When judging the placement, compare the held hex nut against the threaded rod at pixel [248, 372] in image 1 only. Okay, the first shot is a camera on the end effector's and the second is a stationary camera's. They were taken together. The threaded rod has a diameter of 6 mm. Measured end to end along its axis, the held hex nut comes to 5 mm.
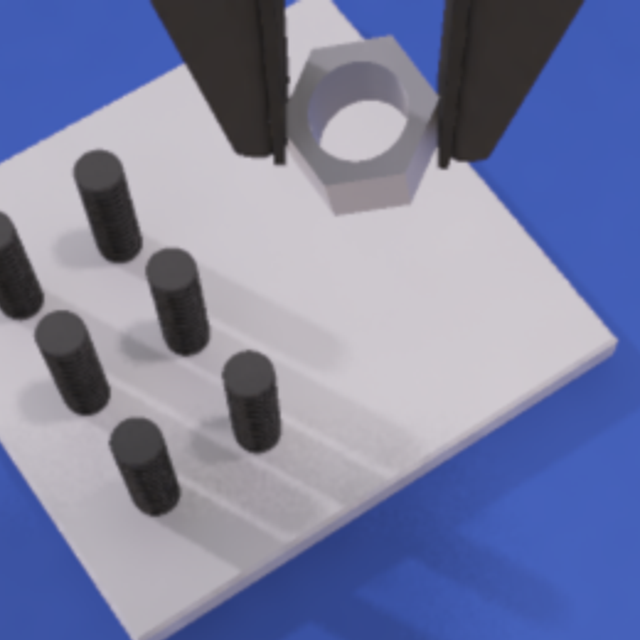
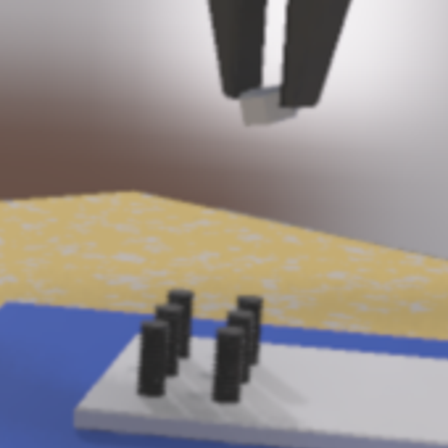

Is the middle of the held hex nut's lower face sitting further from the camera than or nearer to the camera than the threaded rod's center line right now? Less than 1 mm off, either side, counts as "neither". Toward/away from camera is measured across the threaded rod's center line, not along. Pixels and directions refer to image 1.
Nearer
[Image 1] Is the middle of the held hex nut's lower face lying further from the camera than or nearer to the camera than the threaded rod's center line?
Nearer
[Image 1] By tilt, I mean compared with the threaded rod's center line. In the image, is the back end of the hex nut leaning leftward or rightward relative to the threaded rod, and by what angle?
Leftward, 9°
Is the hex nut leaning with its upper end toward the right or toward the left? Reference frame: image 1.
Its upper end is leaning toward the left.
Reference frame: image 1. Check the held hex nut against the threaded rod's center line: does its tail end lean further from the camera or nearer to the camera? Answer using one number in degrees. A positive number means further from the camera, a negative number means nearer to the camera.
-13
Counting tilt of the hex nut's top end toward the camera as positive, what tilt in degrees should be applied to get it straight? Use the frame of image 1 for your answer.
-13°
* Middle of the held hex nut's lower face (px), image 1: (366, 147)
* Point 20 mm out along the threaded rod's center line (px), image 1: (230, 258)
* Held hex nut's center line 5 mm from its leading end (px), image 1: (358, 111)
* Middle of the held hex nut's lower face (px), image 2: (272, 118)
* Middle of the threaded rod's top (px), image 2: (230, 329)
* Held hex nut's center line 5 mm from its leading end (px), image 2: (266, 91)
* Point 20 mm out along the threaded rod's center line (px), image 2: (237, 225)
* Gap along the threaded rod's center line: 41.9 mm
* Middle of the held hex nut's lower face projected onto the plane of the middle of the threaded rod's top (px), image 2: (256, 346)
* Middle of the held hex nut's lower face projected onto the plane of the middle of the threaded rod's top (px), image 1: (360, 425)
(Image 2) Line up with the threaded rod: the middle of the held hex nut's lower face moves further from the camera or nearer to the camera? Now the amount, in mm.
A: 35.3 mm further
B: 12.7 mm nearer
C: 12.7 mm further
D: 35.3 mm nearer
C
